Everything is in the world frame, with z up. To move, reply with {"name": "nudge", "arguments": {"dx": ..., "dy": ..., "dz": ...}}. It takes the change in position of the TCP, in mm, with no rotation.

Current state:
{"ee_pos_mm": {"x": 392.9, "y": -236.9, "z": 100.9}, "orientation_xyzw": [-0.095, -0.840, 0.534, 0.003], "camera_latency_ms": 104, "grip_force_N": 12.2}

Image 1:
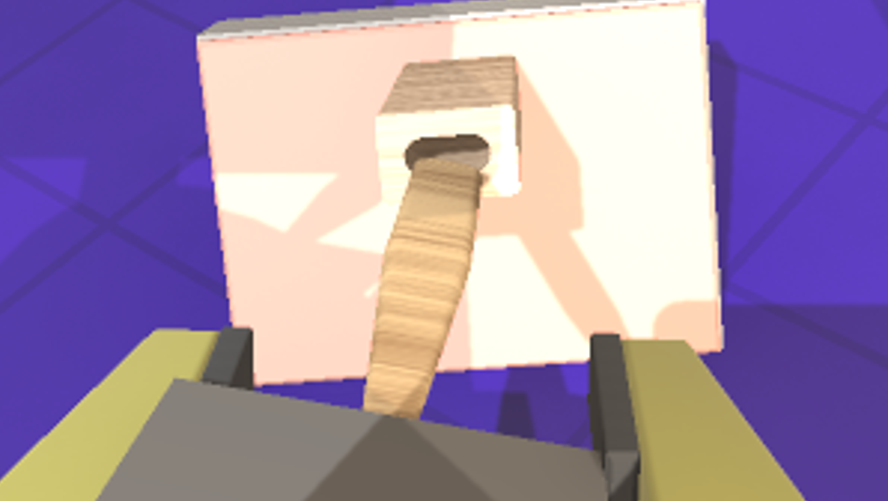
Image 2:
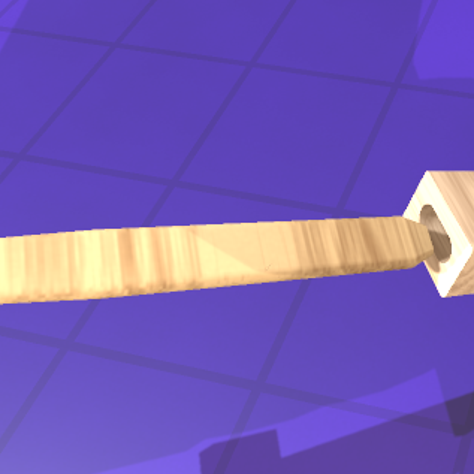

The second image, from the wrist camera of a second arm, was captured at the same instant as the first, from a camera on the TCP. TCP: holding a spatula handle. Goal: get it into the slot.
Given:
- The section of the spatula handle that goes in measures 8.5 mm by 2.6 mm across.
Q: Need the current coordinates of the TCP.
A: {"x": 392.9, "y": -236.9, "z": 100.9}
